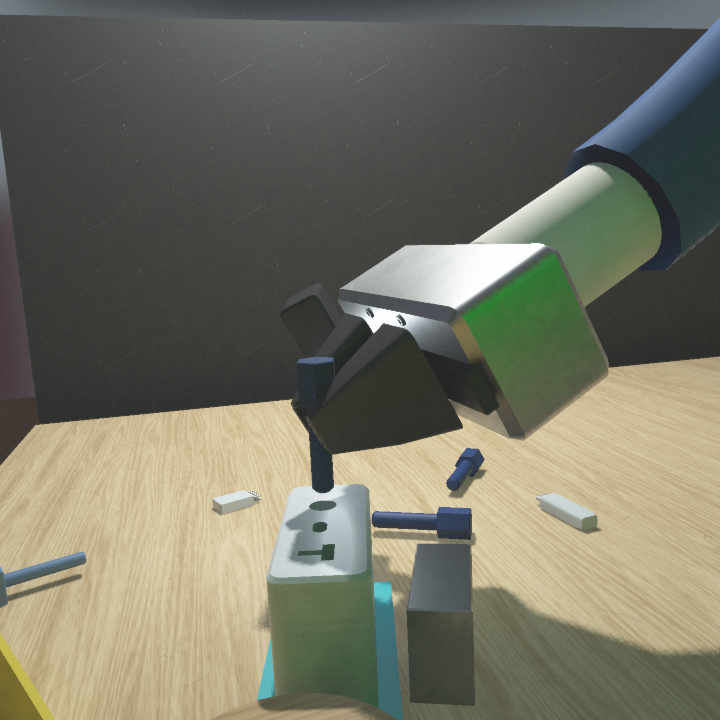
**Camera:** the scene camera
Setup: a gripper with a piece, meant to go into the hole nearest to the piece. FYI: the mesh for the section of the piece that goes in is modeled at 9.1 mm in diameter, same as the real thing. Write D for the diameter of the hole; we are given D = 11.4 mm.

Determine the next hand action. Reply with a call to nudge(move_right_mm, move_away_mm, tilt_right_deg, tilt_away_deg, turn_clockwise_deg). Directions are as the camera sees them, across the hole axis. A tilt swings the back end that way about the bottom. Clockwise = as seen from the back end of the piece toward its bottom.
nudge(-0.6, -0.6, 0, 0, 0)
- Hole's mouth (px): (322,505)
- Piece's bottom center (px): (323,490)
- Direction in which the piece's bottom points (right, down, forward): [0.05, 0.98, 0.17]
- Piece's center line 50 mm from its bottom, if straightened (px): (316,372)
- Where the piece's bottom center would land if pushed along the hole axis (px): (324,504)
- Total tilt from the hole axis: 0°
